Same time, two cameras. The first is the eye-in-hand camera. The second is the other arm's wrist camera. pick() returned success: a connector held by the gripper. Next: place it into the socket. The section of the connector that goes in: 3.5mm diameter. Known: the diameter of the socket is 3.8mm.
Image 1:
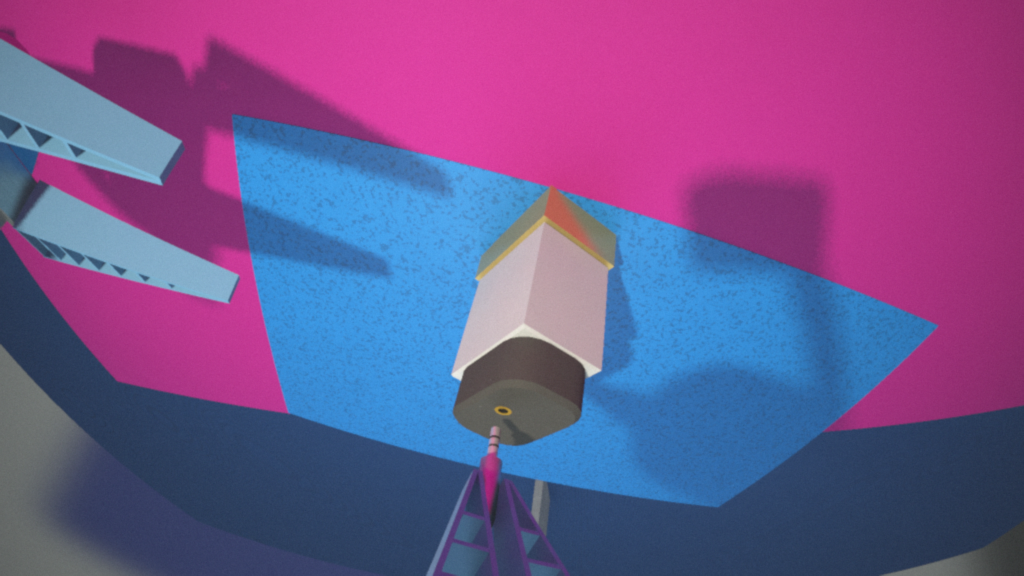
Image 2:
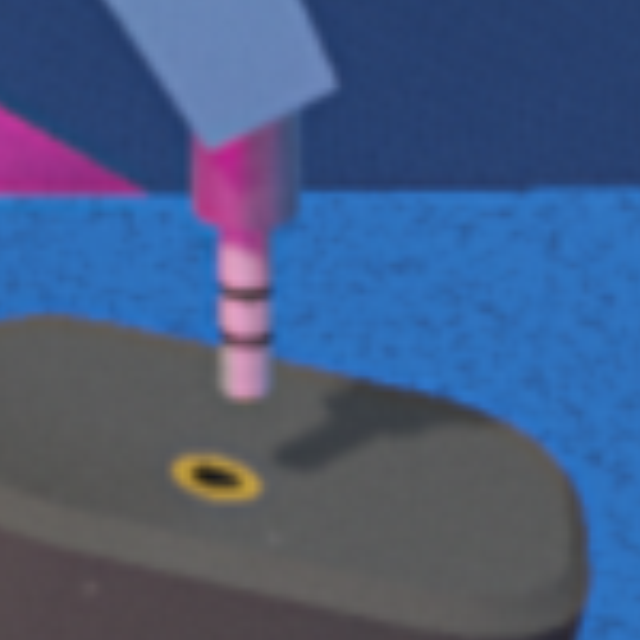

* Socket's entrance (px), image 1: (503, 410)
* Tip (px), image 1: (496, 428)
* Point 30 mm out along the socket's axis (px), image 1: (486, 489)
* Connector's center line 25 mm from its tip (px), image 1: (487, 490)
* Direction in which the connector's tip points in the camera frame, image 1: [0.09, -0.59, 0.80]
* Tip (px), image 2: (246, 393)
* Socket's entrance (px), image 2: (216, 478)
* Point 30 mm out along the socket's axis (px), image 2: (301, 83)
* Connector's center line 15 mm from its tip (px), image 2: (246, 193)
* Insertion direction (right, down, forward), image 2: [-0.16, 0.95, 0.28]
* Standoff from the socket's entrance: 7 mm
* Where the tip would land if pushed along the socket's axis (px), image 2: (226, 485)
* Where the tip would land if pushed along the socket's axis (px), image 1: (500, 410)
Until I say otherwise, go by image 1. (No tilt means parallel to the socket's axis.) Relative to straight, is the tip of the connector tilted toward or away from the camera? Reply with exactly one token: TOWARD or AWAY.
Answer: AWAY
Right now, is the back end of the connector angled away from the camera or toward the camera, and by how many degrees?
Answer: Toward the camera, 11 degrees
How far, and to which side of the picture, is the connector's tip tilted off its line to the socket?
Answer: 3° to the left
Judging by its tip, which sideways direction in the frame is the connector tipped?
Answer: Left
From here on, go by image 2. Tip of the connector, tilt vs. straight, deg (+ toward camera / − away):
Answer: -3°
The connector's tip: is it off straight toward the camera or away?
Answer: Away, by 3°.
